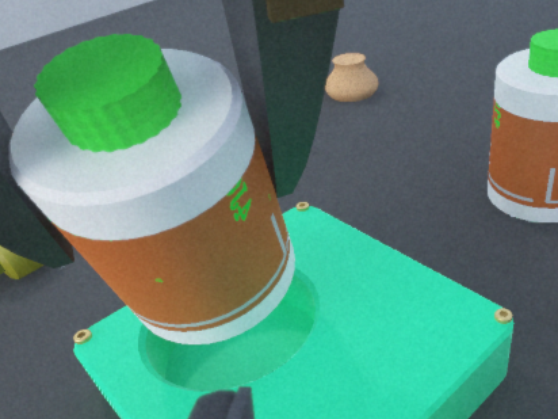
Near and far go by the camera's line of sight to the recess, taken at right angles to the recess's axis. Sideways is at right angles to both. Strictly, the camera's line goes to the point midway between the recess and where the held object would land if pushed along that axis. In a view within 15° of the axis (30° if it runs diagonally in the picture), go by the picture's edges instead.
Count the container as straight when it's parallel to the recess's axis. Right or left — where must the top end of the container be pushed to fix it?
It must be pushed to the right.
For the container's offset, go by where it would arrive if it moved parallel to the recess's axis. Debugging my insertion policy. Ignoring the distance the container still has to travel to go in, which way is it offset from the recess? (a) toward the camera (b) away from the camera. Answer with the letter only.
b
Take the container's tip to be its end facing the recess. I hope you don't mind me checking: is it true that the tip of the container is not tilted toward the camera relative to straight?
Yes
